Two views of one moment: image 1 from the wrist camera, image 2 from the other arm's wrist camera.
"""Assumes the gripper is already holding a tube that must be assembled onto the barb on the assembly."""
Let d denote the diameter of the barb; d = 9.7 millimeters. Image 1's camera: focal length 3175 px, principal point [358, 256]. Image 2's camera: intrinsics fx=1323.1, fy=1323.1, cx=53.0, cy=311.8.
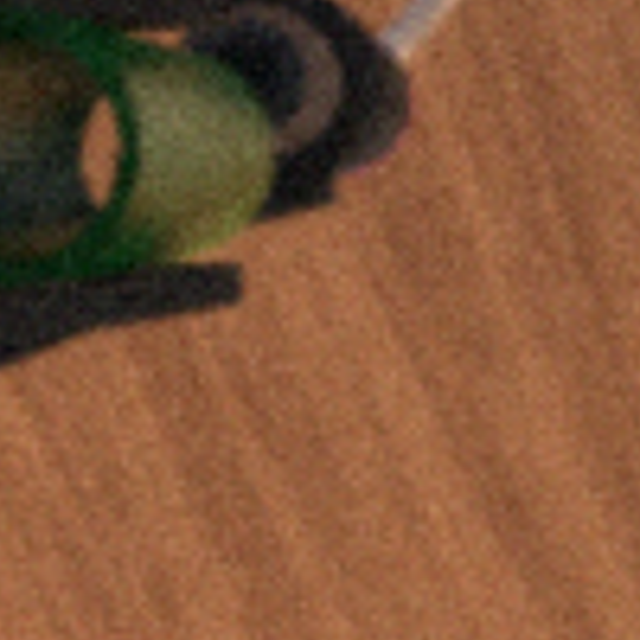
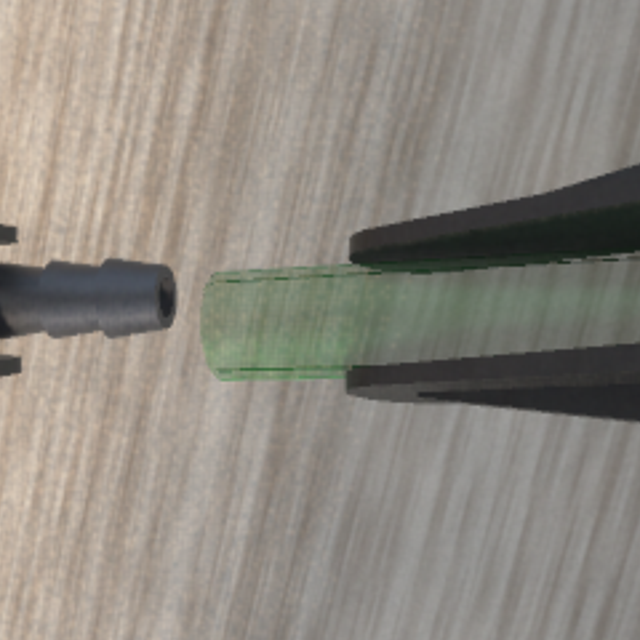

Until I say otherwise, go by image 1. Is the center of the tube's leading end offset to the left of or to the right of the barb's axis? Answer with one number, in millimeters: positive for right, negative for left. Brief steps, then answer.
Leading end at [169, 154], barb at [244, 79]
Gap along the axis ≈ 8.0 mm
Pushed straight on, it lands at [181, 154]
Its miss has a component of 63.3 px left
Scale that way ≈ 16.6 px/mm
Offset = 63.3 / 16.6 = 3.8 mm
=> -3.8
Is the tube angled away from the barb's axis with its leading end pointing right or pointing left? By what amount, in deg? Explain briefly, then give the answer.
Leading end at [169, 154]
30 mm back along its center line: [75, 150]
If it were straight, that would be at [110, 159]
The difference has a component of 34.8 px left
At about 20.66 px/mm, that's 34.8 / 20.66 = 1.7 mm
Its tail end leans asin(1.7 / 30) = 3° that way, so its leading end points right
=> right, 3°
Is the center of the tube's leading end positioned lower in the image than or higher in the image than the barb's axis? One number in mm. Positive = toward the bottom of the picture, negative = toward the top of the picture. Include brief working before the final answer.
Leading end at [169, 154], barb at [244, 79]
Gap along the axis ≈ 8.0 mm
Pushed straight on, it lands at [181, 154]
Its miss has a component of 74.6 px toward the bottom of the picture
Scale that way ≈ 16.65 px/mm
Offset = 74.6 / 16.65 = 4.5 mm
=> 4.5
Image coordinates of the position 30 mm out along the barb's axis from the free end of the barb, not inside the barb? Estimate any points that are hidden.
[202, 69]
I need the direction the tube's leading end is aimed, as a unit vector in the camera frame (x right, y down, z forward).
[0.09, -0.02, 1.00]
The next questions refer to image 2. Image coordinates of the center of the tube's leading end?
[219, 326]
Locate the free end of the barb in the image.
[166, 297]
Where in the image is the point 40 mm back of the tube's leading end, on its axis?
[607, 310]
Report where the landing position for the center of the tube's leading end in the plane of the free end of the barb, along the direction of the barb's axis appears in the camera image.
[152, 327]
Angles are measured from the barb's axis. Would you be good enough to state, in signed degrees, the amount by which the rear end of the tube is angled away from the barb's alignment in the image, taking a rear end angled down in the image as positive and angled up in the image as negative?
-2°
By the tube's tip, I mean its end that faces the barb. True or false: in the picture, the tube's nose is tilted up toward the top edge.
False
